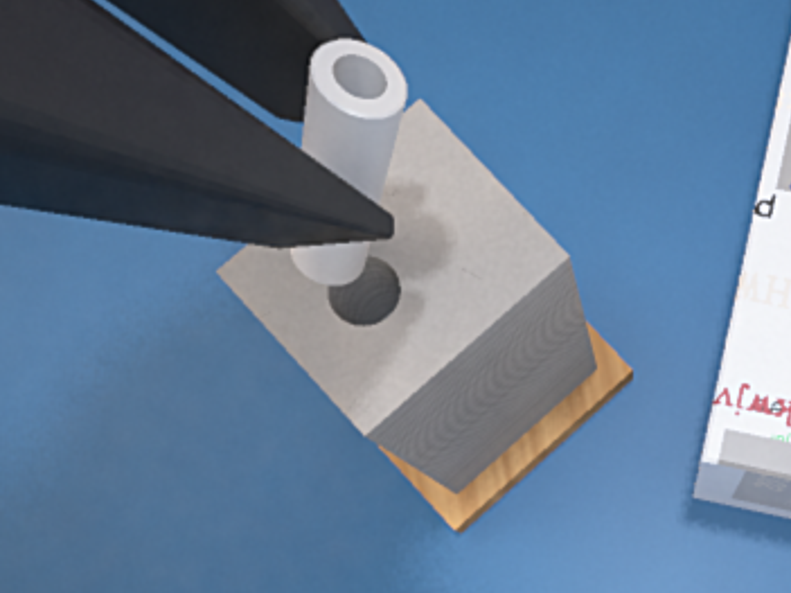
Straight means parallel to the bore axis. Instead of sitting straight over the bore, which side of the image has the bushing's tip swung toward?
Left

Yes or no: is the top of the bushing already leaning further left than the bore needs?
no

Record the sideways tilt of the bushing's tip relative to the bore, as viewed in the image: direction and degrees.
Left, 25°

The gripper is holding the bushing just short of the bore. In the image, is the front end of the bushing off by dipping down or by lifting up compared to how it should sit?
down

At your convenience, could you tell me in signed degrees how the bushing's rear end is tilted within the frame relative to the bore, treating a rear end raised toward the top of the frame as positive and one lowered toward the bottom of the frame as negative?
+11°

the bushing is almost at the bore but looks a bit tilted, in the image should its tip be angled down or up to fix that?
its tip should be angled up.

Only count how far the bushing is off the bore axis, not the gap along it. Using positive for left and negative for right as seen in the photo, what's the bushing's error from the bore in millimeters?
+3.6 mm

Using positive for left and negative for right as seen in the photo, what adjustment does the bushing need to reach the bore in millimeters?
-3.6 mm

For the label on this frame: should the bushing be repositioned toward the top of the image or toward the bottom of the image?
Bottom

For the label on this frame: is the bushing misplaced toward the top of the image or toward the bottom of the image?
Top
